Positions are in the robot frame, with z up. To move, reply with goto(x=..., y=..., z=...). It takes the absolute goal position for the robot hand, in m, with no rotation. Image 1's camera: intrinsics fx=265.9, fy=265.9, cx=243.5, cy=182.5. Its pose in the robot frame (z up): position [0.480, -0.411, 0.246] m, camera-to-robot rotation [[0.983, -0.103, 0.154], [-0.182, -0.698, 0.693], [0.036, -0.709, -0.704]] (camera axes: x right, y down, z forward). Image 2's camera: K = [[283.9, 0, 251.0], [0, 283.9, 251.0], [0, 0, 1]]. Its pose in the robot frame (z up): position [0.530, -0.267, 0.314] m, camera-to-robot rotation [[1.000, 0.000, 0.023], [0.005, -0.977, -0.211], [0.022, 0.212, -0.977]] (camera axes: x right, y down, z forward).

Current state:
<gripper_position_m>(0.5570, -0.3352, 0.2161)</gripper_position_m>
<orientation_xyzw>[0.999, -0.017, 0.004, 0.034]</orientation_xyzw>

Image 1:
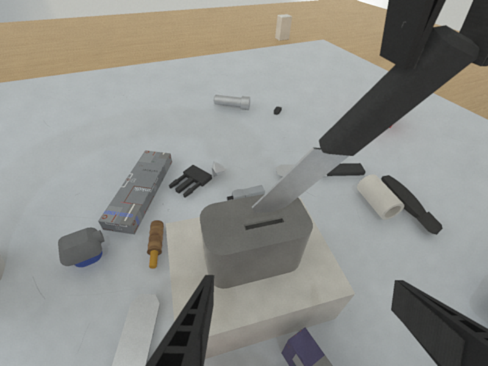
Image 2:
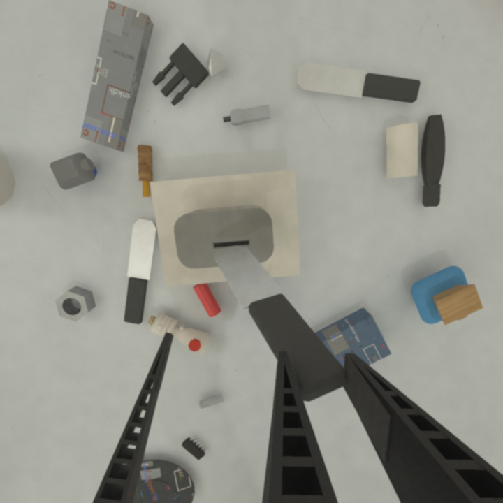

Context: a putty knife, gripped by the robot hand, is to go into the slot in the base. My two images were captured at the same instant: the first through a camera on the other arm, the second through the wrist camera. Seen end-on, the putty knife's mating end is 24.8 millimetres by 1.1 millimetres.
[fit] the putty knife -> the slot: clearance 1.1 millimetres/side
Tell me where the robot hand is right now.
(0.5570, -0.3352, 0.2161)
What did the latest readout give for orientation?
[0.999, -0.017, 0.004, 0.034]
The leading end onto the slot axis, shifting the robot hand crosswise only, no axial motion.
goto(x=0.5594, y=-0.3349, z=0.2161)
